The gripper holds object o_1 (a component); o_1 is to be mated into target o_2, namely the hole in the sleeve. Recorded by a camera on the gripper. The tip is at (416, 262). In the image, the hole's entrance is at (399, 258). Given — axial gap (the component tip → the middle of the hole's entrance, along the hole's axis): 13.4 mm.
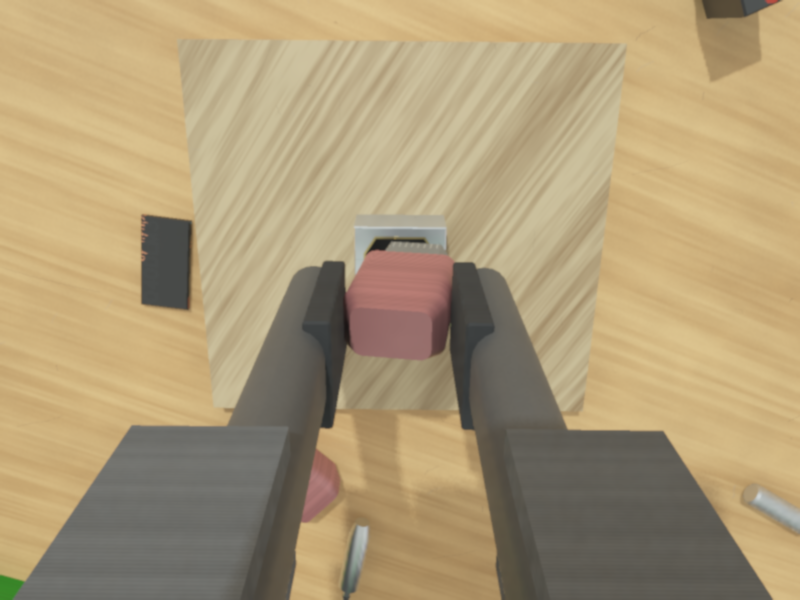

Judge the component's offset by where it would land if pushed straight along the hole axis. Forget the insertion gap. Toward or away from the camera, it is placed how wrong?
Too much toward the camera
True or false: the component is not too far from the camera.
True
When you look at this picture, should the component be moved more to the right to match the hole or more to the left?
left
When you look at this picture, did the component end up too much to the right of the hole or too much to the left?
right
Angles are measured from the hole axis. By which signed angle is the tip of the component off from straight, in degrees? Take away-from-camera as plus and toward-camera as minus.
-3°
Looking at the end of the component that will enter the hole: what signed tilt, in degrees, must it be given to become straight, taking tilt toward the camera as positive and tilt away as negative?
-3°
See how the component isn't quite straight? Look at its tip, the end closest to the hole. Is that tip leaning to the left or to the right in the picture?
Right
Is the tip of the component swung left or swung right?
It's swung right.
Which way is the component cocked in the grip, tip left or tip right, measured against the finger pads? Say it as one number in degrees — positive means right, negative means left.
9
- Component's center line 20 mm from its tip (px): (406, 288)
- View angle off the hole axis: 18 deg
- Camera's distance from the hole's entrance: 22.5 cm
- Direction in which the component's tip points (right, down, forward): [0.15, -0.42, 0.90]
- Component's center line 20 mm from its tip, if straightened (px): (417, 284)
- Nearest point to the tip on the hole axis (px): (399, 271)
